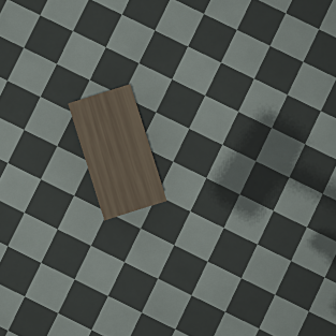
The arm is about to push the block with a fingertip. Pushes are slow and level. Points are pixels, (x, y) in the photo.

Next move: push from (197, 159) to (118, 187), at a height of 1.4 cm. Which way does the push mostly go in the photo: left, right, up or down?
left

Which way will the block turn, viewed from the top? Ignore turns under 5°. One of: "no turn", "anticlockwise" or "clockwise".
clockwise
